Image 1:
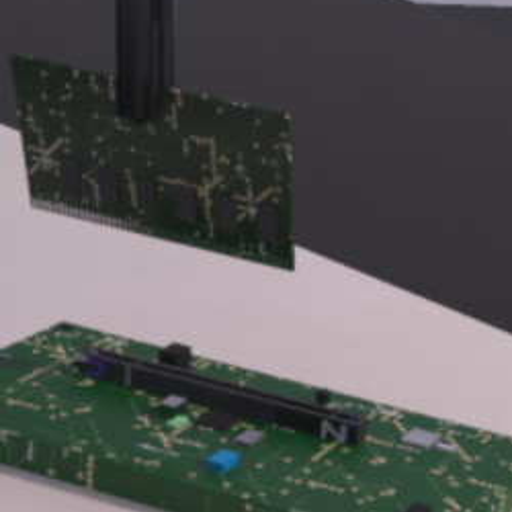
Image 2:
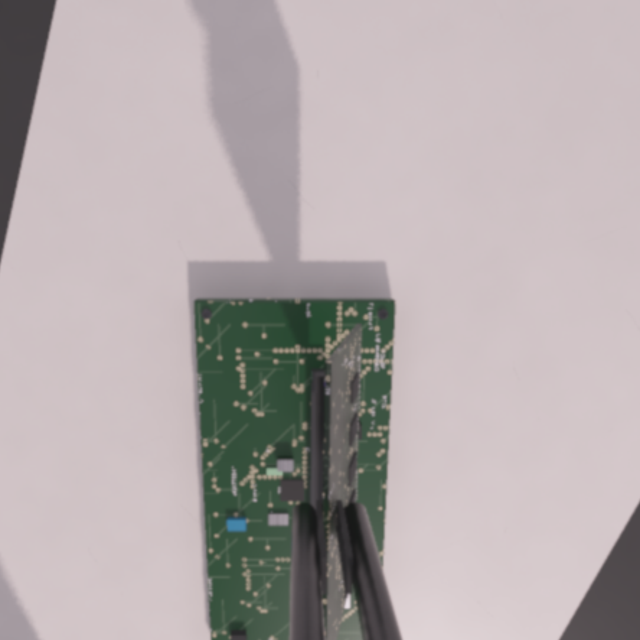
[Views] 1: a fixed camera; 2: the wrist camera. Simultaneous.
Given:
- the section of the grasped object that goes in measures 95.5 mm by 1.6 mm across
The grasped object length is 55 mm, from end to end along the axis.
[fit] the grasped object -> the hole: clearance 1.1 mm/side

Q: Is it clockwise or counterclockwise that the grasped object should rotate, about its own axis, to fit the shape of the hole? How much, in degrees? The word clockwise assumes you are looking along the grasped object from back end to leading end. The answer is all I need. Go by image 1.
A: 0°
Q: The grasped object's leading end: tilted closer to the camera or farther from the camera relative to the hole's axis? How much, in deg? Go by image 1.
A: 13° farther
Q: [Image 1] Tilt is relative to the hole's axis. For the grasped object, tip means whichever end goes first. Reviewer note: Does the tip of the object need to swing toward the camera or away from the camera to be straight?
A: The tip needs to swing 13° toward the camera.
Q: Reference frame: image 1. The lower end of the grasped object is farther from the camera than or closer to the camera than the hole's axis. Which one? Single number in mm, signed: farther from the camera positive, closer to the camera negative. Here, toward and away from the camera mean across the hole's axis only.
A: 25.1
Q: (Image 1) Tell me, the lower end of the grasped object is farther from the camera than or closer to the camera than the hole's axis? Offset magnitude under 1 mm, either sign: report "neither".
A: Farther
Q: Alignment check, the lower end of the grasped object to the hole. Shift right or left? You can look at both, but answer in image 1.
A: Right
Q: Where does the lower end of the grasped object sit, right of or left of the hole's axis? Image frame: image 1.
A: Left
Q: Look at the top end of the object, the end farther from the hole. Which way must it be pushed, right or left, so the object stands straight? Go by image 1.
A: Right
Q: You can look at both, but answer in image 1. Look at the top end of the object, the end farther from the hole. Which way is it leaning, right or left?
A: Left
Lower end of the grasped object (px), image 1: (160, 238)
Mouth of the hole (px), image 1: (218, 383)
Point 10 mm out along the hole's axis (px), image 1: (220, 354)
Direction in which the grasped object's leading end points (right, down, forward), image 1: [-0.08, 0.85, 0.52]
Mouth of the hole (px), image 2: (319, 482)
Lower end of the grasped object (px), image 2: (355, 454)
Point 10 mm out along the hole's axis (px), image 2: (320, 492)
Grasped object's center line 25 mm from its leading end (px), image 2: (344, 485)
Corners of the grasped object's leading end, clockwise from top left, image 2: (357, 330), (361, 330), (354, 564), (350, 563)
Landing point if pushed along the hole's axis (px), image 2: (346, 417)
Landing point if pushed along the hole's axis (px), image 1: (154, 351)
